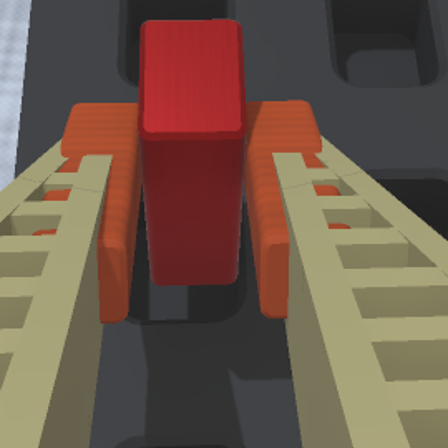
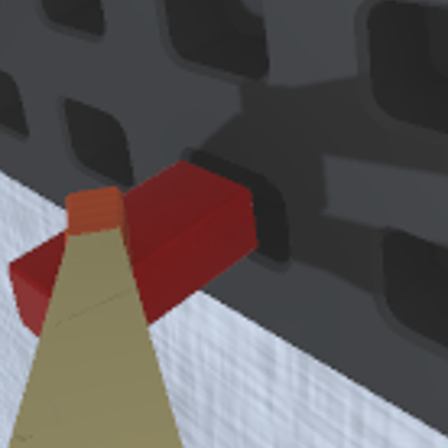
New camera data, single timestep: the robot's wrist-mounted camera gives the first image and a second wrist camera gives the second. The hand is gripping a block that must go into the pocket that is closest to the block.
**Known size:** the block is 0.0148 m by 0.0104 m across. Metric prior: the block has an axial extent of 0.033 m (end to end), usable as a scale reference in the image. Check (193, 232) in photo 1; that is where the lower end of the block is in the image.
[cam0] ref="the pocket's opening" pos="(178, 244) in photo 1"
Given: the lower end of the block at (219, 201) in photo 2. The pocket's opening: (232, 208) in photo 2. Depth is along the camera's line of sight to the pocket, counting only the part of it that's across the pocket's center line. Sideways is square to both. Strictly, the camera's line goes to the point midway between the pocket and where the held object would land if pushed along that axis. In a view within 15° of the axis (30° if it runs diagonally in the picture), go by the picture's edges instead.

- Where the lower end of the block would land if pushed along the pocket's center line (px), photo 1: (193, 239)
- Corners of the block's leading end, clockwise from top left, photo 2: (183, 160), (250, 189), (257, 244), (191, 211)
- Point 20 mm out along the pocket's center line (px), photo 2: (134, 275)
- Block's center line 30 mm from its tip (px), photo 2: (60, 306)
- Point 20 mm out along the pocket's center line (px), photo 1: (174, 160)

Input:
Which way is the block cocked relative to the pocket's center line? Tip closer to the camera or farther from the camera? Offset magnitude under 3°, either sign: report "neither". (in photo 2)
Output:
neither
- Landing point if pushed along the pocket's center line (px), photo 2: (228, 195)
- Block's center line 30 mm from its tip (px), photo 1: (192, 91)

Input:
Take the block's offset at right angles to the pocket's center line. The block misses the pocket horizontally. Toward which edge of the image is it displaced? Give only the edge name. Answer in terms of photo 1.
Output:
right

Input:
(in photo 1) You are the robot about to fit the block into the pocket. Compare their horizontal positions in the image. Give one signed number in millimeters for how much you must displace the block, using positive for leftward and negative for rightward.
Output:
+2.0 mm
